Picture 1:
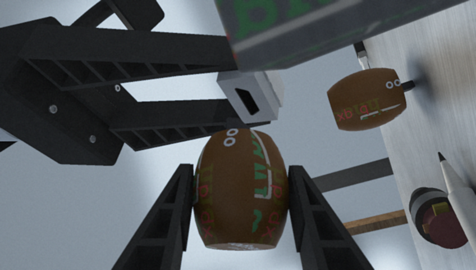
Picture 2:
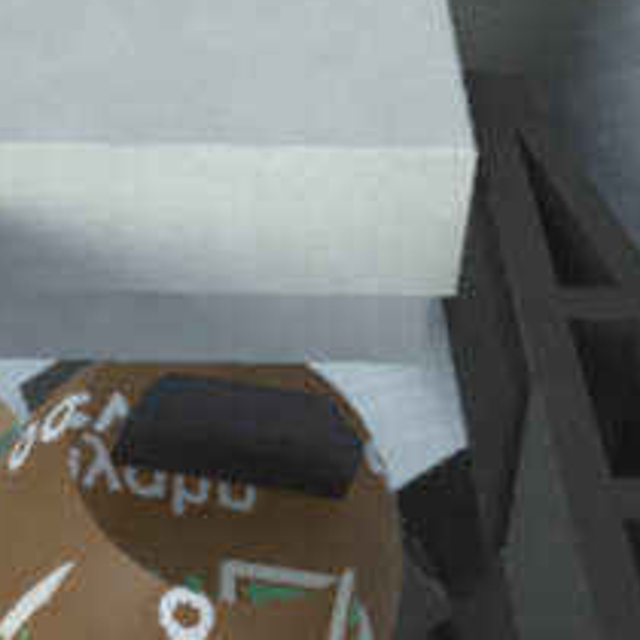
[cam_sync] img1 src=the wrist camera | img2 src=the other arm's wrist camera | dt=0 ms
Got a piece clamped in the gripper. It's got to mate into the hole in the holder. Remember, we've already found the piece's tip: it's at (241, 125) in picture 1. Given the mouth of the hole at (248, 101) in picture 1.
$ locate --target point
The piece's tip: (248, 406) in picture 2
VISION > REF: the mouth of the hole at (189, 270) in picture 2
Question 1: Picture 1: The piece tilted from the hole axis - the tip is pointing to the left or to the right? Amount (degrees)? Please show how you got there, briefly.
Tip at (241, 125)
50 mm back along its center line: (240, 237)
If it were straight, that would be at (223, 232)
The difference has a component of 18.4 px to the right
At about 2.51 px/mm, that's 18.4 / 2.51 = 7.3 mm
Its rear end leans asin(7.3 / 50) = 8° that way, so its tip points to the left
=> Left, 8 degrees
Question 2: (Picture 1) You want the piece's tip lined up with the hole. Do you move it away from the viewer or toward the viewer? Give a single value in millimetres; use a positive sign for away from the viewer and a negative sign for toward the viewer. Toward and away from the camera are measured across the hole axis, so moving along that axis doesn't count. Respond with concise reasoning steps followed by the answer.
Picture 1: tip at (241, 125), hole at (248, 101)
Picture 2: tip at (248, 406), hole at (189, 270)
Let g be the gap along the axis, d the offset away from picture 1's camera, and s the offset to the right in picture 1
s ≈ -1.7 mm
In picture 1 it looks 11.2 mm out along the axis: 0.8 g + 0.59 d = 11.2
In picture 2 it looks 5.7 mm across the axis (right is positive): -0.87 d - 0.49 s = 5.7
Solving: g = 18.1 mm, d = -5.6 mm
=> 5.6
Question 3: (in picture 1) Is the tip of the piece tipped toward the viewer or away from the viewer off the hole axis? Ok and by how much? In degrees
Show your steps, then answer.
If it were straight, the piece would be seen about 57° from end-on
It's seen about 65° from end-on
Its rear end leans 65 - 57 = 8° away from the viewer, so its tip points toward the viewer
=> Toward, 8 degrees
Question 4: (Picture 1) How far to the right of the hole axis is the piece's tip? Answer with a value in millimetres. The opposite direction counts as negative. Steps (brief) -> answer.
Tip at (241, 125), hole at (248, 101)
Gap along the axis ≈ 18.0 mm
Pushed straight in, it lands at (246, 94)
Its miss has a component of 3.4 px to the left
Scale that way ≈ 2.03 px/mm
Offset = 3.4 / 2.03 = 1.7 mm
=> -1.7
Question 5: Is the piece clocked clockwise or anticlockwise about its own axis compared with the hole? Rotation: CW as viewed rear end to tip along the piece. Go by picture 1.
Anticlockwise
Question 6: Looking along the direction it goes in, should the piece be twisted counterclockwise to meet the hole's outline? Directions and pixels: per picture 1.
No.
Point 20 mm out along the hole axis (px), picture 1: (243, 135)
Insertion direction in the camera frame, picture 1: [0.14, -0.85, 0.51]
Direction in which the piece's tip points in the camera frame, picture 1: [0.01, -0.93, 0.38]
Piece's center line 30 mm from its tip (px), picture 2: (176, 586)
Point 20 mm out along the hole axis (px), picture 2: (183, 429)
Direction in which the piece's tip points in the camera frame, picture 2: [0.20, -0.74, -0.64]
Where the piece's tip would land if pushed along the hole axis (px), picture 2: (258, 262)
